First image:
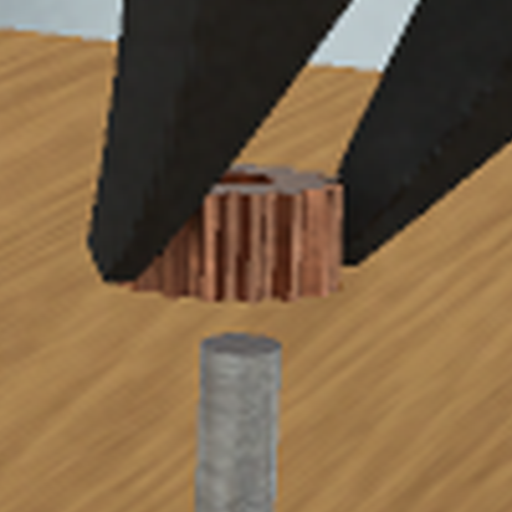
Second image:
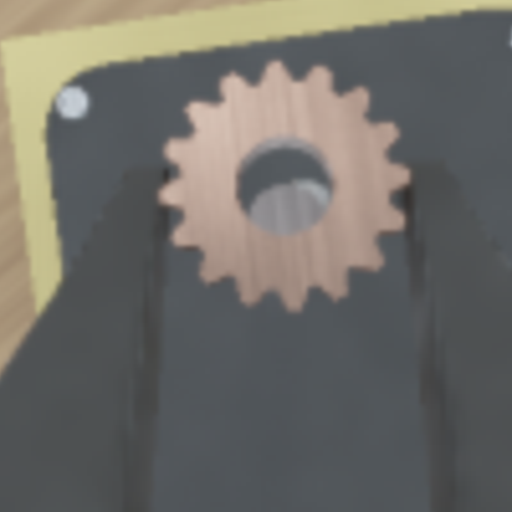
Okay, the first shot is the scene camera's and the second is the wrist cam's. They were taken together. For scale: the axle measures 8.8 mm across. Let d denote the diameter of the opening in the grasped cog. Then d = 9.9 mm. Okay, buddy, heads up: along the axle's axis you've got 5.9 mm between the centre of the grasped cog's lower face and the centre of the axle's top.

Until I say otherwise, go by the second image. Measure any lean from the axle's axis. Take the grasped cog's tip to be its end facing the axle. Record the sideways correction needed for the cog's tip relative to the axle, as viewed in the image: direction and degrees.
Right, 2°

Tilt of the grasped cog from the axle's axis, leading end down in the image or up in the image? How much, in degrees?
5 degrees down

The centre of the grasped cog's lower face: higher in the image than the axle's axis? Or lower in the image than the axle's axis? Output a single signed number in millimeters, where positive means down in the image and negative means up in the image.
-4

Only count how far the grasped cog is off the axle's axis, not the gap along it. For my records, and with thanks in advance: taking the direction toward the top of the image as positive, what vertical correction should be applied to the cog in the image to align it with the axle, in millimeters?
-4 mm
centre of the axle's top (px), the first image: (241, 344)
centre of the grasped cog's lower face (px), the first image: (227, 283)
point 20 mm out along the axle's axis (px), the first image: (249, 163)
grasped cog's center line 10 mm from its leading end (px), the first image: (230, 192)
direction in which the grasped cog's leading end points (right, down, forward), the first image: [-0.03, 0.97, 0.23]
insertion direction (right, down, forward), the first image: [-0.03, 0.95, 0.32]
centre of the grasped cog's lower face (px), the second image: (285, 193)
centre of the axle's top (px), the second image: (287, 224)
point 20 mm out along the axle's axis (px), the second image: (278, 231)
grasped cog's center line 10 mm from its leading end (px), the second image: (284, 186)
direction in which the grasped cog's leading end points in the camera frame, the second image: [0.08, 0.06, 1.00]
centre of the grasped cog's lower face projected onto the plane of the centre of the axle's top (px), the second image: (287, 192)
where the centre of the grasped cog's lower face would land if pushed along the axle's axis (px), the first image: (225, 336)
